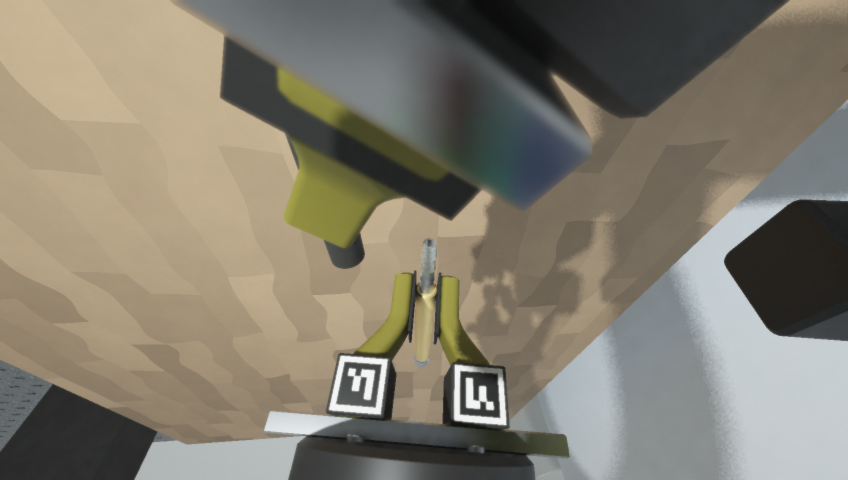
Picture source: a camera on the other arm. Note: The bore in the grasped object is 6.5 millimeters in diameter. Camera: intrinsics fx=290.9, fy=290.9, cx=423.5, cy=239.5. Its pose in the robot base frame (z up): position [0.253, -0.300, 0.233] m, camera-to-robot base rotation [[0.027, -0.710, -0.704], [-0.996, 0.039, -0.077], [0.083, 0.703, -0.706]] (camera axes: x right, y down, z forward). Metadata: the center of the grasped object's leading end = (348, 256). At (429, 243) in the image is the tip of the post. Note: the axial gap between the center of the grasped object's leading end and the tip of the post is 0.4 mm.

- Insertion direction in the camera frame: [-0.03, 0.66, 0.75]
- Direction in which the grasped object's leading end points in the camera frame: [0.00, 0.69, 0.72]
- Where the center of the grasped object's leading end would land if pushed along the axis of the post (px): (348, 257)
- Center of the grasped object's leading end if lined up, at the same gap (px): (429, 242)
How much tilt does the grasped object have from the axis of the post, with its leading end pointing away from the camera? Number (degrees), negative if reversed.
-3
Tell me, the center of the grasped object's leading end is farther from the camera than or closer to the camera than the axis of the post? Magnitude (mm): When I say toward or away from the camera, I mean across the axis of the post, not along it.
Closer, 3 mm
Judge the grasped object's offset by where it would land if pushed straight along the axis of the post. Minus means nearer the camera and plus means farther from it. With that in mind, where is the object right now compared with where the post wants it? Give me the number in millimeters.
-3 mm
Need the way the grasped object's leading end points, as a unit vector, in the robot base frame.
[-1.00, -0.03, -0.02]
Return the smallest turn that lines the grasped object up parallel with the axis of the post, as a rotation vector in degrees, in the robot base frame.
[0, -3, -2]
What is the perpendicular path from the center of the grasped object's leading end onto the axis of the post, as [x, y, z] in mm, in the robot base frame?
[0.3, -27.9, -4.6]
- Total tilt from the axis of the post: 3 degrees
